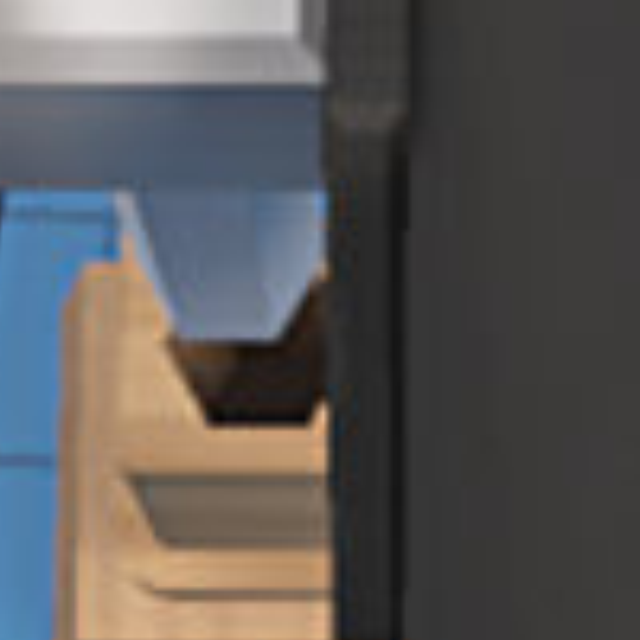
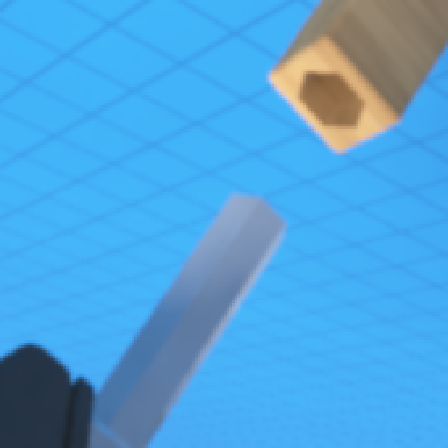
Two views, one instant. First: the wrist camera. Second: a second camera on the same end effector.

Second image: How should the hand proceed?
It's lined up and straight, so push it straight in.
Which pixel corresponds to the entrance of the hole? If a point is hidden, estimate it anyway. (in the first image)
(260, 344)
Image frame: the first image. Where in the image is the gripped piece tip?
(229, 256)
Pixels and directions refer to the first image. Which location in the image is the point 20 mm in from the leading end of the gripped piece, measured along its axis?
(197, 125)
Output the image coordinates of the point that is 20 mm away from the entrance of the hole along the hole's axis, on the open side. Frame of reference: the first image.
(236, 239)
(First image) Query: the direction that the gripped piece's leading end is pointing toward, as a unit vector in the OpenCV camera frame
[0.00, 0.26, 0.97]
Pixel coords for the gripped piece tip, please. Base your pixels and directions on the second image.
(256, 218)
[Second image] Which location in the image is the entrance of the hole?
(330, 100)
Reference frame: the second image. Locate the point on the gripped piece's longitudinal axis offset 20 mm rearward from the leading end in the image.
(162, 360)
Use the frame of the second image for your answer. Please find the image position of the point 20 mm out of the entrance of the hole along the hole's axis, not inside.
(243, 230)
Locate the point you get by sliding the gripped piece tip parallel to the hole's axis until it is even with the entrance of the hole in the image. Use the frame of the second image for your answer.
(334, 102)
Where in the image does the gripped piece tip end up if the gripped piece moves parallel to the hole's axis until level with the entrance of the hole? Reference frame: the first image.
(251, 347)
